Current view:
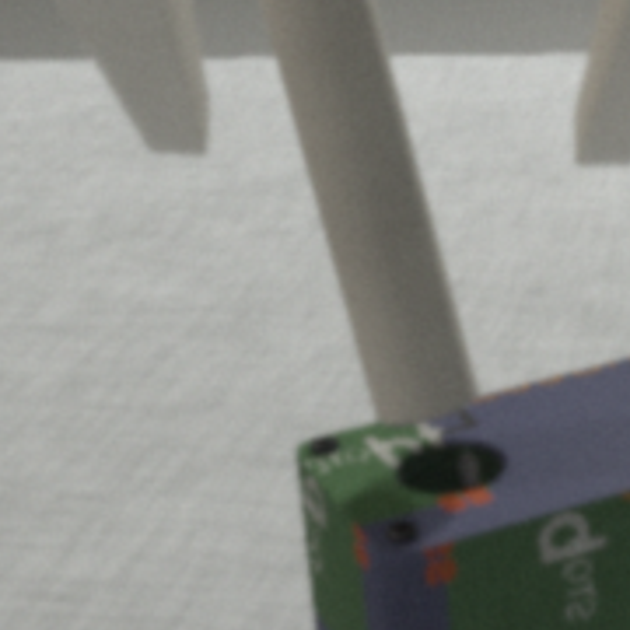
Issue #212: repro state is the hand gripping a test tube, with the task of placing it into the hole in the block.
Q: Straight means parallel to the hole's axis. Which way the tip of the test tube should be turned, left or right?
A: It should be turned to the left.
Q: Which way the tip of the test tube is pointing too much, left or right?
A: It points too much to the right.
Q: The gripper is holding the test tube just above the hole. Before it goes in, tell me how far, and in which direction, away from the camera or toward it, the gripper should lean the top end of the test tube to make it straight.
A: 9 degrees, toward the camera
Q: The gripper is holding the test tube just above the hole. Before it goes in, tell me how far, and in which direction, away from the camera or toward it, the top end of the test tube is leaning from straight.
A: 9 degrees, away from the camera
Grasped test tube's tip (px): (428, 407)
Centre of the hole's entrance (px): (448, 465)
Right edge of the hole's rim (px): (503, 461)
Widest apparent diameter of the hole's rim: 110 px
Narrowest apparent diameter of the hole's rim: 51 px
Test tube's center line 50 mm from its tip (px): (355, 140)
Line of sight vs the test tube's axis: 74°
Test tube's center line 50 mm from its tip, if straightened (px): (407, 140)
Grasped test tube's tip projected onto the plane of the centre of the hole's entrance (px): (433, 466)
